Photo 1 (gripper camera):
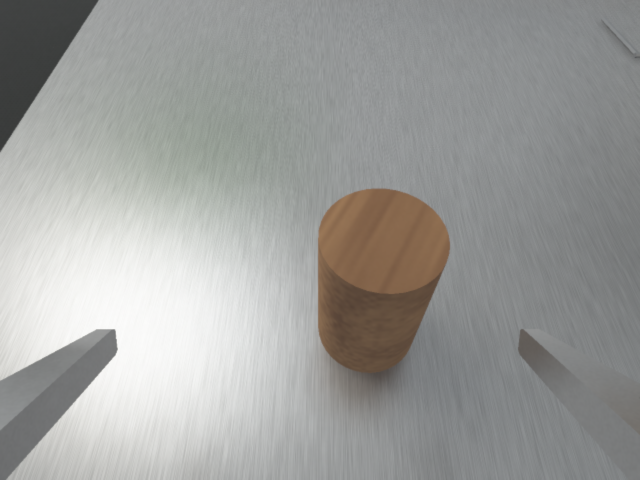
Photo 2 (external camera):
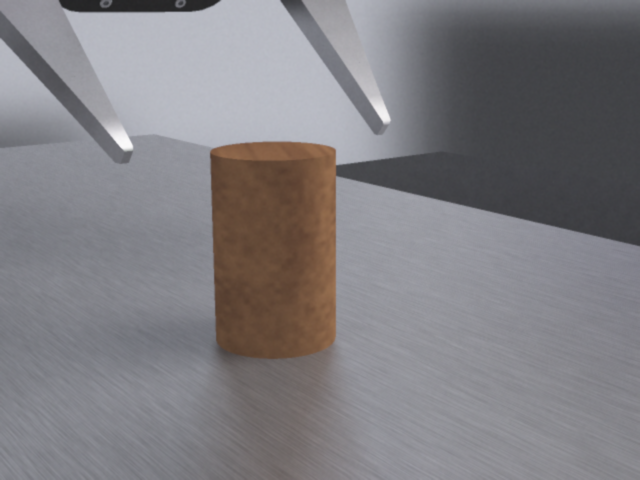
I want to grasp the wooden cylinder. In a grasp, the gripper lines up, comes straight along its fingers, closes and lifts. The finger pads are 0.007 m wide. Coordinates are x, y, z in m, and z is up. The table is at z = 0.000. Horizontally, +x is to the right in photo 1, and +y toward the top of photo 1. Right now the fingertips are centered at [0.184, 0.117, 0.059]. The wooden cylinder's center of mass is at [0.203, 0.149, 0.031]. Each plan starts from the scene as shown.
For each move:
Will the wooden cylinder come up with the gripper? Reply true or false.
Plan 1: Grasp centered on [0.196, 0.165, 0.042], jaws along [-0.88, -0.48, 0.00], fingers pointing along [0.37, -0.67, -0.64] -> false
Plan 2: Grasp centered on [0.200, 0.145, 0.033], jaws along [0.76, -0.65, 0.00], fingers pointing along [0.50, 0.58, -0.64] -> true
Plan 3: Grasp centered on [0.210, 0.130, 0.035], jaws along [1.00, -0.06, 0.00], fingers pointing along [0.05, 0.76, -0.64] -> false
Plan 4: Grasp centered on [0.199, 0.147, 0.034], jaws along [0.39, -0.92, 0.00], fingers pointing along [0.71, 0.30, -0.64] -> true
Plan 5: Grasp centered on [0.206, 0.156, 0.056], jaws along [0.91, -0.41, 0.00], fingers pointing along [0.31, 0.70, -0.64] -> true
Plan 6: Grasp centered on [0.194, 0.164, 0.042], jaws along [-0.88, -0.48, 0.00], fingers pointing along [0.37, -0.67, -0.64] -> false
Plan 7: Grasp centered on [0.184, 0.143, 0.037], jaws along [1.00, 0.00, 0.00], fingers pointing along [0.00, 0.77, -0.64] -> true
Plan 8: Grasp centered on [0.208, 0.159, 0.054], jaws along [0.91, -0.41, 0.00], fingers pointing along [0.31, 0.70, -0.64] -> true
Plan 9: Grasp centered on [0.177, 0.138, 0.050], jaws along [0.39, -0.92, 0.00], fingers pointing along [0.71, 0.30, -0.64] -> false
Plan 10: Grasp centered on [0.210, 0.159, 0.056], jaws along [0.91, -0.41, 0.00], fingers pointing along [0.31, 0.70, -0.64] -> true
